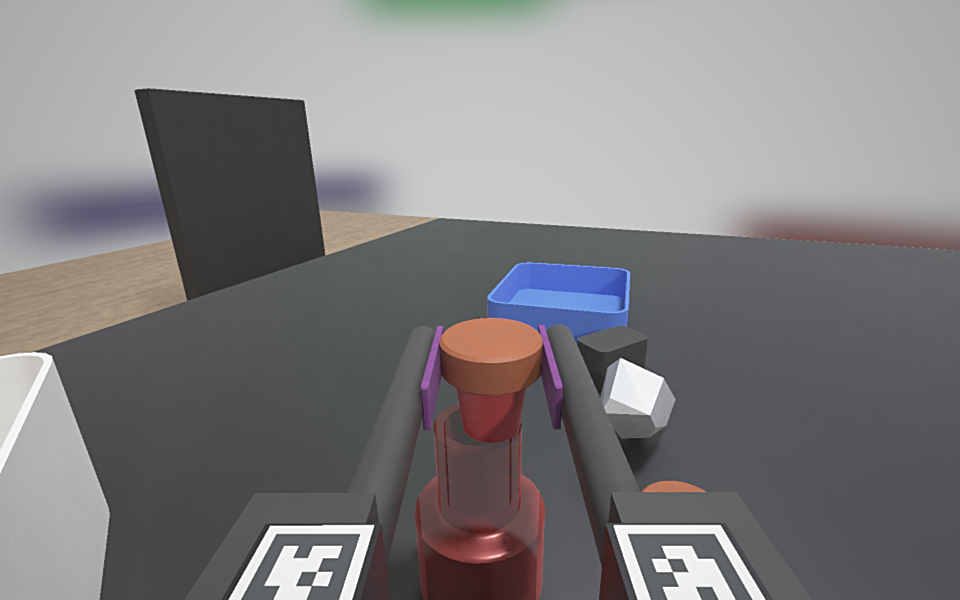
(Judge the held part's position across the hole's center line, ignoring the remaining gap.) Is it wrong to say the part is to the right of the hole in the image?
No
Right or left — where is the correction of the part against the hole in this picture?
Left
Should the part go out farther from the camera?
Yes
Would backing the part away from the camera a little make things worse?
No
